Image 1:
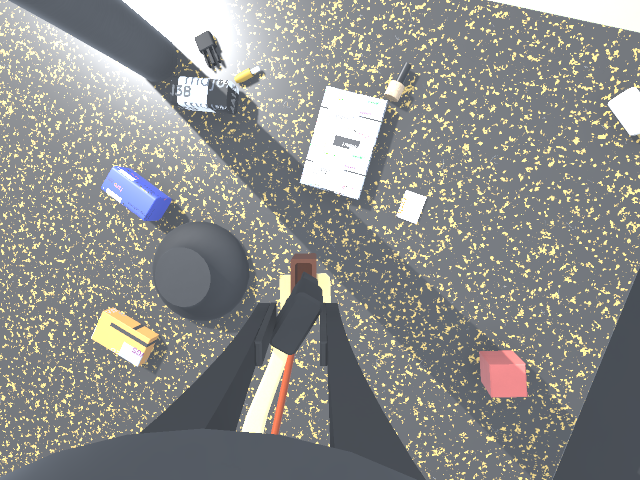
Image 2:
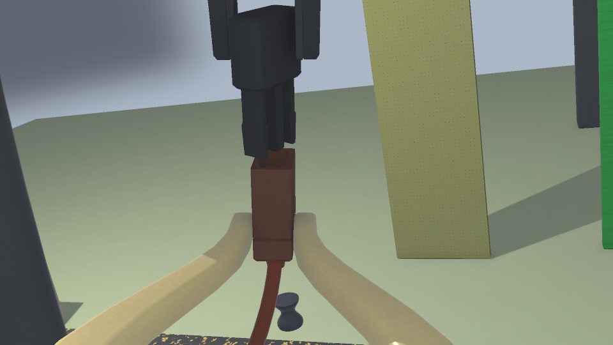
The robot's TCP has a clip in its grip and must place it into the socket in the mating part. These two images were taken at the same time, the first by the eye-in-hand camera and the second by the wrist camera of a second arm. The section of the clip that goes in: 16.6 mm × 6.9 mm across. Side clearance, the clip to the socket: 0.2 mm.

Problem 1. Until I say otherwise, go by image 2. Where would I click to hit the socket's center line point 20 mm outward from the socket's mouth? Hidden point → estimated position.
(272, 87)
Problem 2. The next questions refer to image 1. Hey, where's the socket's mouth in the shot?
(303, 283)
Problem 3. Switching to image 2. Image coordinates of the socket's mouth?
(273, 158)
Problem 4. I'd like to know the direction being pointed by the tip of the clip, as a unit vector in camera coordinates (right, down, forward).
[0.02, 0.92, 0.40]
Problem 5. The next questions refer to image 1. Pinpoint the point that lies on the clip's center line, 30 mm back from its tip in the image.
(297, 316)
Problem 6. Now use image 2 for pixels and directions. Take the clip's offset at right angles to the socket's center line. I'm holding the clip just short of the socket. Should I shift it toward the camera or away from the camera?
I should shift it away from the camera.
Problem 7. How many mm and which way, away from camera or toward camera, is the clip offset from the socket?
2.3 mm toward the camera.
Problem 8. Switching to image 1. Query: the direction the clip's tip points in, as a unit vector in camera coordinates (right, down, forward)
[0.00, -0.16, 0.99]
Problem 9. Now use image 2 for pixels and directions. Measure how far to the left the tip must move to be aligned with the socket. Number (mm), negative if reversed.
-0.9
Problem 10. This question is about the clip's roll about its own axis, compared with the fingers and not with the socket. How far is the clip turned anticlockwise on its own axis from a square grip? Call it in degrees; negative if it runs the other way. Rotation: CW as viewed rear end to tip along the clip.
-31
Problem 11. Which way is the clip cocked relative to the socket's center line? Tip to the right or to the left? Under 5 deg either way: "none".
none
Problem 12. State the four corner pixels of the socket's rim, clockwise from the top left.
(263, 149), (288, 150), (285, 167), (257, 167)
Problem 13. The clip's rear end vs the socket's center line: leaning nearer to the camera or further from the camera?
Nearer
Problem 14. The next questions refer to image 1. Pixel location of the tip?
(301, 290)
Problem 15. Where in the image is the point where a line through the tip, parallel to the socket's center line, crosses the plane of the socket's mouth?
(302, 288)
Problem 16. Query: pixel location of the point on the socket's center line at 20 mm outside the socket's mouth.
(301, 292)
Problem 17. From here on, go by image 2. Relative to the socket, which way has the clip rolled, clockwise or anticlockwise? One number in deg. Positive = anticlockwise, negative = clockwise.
-31
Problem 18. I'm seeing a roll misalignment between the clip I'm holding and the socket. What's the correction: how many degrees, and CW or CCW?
31° CCW
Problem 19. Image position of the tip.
(270, 148)
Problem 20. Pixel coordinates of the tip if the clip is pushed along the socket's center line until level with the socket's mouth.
(270, 160)
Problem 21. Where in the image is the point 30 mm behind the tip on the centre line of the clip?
(266, 39)
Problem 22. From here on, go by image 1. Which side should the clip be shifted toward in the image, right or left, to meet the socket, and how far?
Right, 0.7 mm
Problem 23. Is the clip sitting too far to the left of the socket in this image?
Yes
